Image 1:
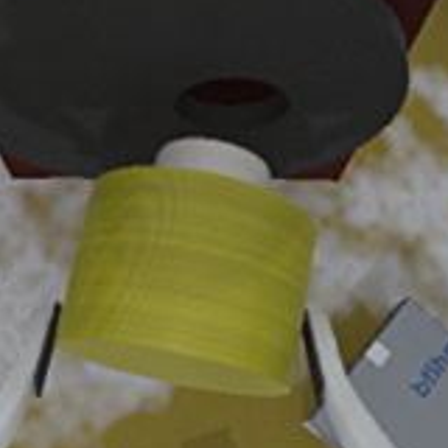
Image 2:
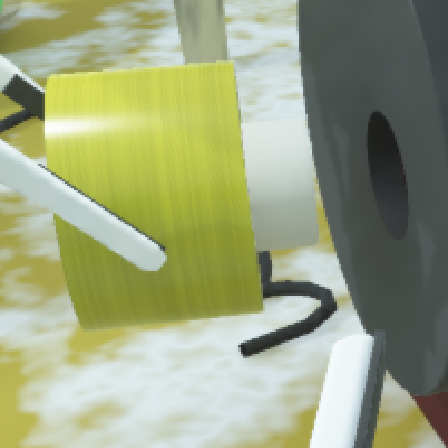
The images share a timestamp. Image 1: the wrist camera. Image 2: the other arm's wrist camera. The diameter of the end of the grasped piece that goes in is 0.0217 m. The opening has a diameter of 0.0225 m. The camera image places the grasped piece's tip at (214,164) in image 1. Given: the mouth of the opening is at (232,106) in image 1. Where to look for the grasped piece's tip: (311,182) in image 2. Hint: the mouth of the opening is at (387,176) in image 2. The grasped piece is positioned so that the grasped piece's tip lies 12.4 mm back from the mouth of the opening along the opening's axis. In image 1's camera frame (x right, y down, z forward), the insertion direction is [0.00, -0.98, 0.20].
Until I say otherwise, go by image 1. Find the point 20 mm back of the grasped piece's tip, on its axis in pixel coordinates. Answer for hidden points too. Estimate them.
(193,263)
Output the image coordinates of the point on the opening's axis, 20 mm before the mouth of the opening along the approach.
(233,201)
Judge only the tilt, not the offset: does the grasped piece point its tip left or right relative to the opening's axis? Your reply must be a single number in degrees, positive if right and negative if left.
11
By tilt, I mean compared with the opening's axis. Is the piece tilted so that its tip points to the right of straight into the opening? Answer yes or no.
yes
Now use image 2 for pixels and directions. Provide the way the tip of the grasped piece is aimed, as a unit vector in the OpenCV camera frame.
[0.98, -0.12, 0.18]
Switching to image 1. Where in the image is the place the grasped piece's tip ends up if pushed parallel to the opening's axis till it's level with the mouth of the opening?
(214,106)
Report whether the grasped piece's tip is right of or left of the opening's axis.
left
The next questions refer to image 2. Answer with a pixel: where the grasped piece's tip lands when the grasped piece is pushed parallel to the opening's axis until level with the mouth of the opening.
(380,170)
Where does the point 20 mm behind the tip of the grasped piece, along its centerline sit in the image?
(192,193)
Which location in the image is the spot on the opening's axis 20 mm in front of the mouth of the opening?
(273,195)
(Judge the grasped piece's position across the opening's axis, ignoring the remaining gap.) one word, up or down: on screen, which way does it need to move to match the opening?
down
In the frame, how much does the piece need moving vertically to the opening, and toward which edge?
1.2 mm, toward the bottom edge
